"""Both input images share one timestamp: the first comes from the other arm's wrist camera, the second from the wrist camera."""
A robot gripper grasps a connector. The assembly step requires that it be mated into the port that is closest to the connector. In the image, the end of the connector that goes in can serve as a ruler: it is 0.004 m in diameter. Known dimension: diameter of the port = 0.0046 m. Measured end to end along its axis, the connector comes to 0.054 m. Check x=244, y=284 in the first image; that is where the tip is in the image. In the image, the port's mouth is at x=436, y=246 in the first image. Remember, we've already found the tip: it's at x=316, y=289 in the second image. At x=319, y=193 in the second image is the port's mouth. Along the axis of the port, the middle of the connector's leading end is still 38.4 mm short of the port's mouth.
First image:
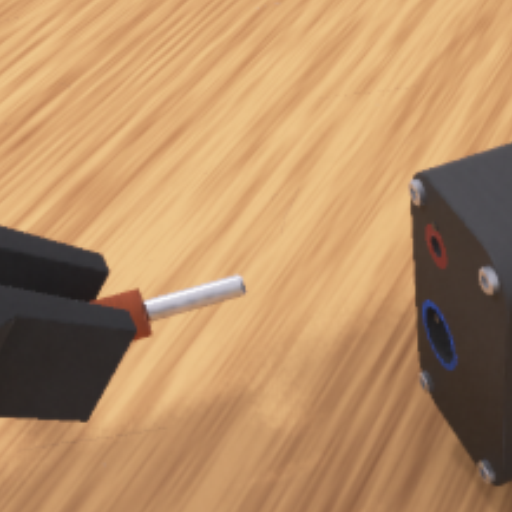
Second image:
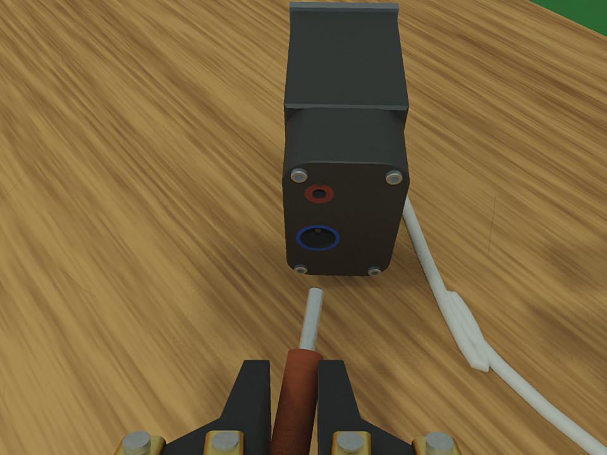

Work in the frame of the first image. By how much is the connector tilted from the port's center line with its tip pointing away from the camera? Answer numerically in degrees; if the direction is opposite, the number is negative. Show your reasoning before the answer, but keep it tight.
If it were straight, the connector would be seen about 81° from end-on
It's seen about 89° from end-on
Its rear end leans 89 - 81 = 8° away from the camera, so its tip points toward the camera
=> -8
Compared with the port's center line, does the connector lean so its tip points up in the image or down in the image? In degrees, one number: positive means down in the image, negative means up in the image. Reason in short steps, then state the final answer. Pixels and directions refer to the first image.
Tip at x=244, y=284
20 mm back along its center line: x=133, y=315
If it were straight, that would be at x=135, y=320
The difference has a component of 5.8 px up in the image
At about 5.72 px/mm, that's 5.8 / 5.72 = 1.0 mm
Its rear end leans asin(1.0 / 20) = 3° that way, so its tip points down in the image
=> 3
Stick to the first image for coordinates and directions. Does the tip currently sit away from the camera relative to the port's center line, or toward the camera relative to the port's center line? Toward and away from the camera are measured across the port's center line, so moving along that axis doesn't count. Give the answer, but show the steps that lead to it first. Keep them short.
The first image: tip at x=244, y=284, port at x=436, y=246
The second image: tip at x=316, y=289, port at x=319, y=193
Let g be the gap along the axis, d the offset away from the first image's camera, and s the offset downward in the first image
s ≈ -4.8 mm
In the first image it looks 34.9 mm out along the axis: 0.94 g + 0.33 d = 34.9
In the second image it looks -0.1 mm across the axis (right is positive): -0.74 d + 0.67 s = -0.1
Solving: g = 38.6 mm, d = -4.2 mm
=> Toward
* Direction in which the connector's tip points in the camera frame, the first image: [0.95, -0.28, 0.17]
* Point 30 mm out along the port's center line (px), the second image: x=317, y=274
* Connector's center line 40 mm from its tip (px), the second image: x=289, y=452
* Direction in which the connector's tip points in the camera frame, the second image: [0.16, -0.82, 0.55]
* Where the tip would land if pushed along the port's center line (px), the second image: x=319, y=180
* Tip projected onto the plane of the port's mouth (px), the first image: x=435, y=220
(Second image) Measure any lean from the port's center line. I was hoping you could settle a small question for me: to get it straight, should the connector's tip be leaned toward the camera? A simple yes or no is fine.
No
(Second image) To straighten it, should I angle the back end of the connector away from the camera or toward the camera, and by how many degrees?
Toward the camera, 3 degrees
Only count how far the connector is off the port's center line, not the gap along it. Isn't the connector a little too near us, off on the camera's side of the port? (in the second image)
Yes
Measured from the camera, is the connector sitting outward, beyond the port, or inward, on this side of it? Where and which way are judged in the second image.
Inward
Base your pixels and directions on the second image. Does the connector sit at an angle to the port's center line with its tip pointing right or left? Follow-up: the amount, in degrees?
Right, 8°
